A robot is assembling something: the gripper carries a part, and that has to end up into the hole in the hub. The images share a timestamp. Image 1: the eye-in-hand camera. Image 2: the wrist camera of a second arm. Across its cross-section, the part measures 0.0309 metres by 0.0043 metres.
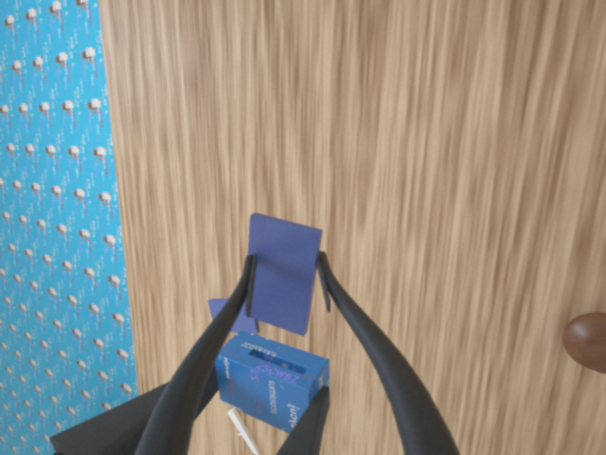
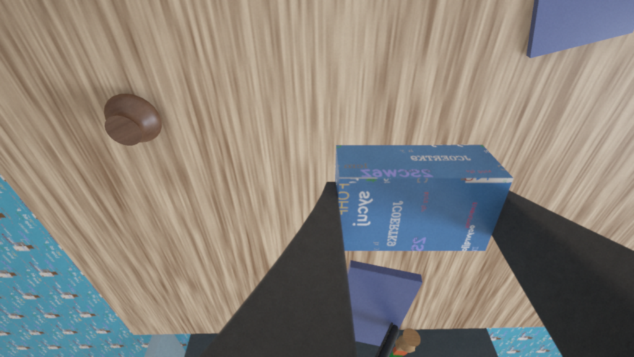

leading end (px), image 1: (275, 323)
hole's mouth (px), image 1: (277, 360)
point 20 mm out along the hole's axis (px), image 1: (275, 326)
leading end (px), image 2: (386, 270)
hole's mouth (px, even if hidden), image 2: (392, 233)
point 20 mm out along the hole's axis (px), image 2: (386, 268)
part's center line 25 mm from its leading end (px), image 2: (371, 306)
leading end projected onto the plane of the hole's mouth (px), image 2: (392, 232)
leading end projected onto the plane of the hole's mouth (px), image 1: (277, 360)
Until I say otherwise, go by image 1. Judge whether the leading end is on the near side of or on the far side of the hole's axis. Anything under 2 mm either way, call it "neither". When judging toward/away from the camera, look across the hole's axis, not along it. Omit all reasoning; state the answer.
neither
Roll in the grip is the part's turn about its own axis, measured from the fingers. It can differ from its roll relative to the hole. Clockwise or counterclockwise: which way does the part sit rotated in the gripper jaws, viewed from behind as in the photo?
Clockwise
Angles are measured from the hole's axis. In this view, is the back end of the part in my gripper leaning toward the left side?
No
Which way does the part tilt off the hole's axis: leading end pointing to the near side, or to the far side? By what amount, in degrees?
4 degrees to the far side
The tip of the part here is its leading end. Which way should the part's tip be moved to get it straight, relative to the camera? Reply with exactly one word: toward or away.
toward
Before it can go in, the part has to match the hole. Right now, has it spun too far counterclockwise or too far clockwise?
counterclockwise
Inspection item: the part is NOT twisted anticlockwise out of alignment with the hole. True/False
False
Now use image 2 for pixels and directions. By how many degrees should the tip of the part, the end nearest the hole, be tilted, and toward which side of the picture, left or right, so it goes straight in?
9° to the left
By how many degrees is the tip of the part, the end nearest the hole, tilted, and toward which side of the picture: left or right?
9° to the right
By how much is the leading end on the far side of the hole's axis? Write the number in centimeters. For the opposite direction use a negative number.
0.02
